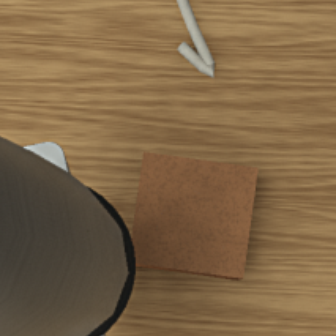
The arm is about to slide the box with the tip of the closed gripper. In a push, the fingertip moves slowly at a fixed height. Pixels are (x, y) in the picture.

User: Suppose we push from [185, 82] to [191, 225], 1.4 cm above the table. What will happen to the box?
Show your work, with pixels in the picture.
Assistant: In the picture, it goes mostly down.
The center of mass is at [191, 217].
The push's line passes through the center of mass.
Pushing down, through the center of mass, slides it with almost no turn.
Answer: It slides along with almost no turn.
